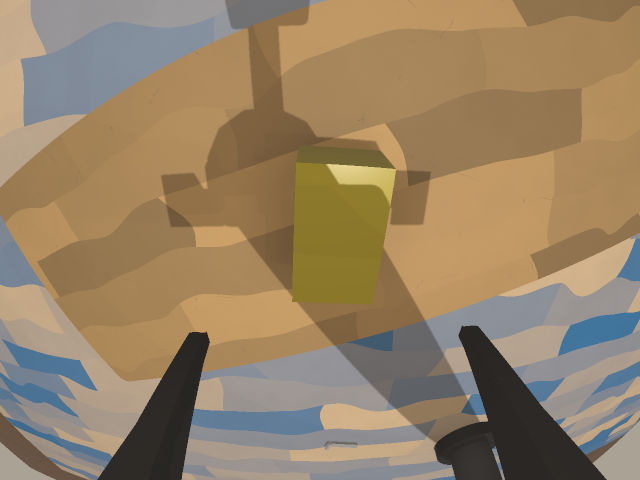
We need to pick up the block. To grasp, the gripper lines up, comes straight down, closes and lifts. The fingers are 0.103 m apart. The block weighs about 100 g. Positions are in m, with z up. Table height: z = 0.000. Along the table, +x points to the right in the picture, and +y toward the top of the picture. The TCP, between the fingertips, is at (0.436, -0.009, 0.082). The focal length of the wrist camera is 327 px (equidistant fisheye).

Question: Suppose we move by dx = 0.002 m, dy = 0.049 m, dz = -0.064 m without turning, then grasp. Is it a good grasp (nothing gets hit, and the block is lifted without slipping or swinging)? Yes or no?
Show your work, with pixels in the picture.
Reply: Open fingertips: (229, 168) and (435, 168)
Their height above the table: 0.019 m
Way in: clear.
The fingers overlap it by 0.016 m from their tips.
Width at the pads: 0.043 m
Once gripped, the pads press on it head-on.
Weight: about 100 g
Center of mass: (336, 226), 0.033 m horizontally from the middle of where it's gripped
The pads can hold that.
Answer: Yes

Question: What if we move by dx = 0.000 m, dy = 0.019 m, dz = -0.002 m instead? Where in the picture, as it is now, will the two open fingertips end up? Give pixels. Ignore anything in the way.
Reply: (199, 298) and (470, 293)

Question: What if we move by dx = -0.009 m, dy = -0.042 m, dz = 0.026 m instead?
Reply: (201, 440) and (432, 435)
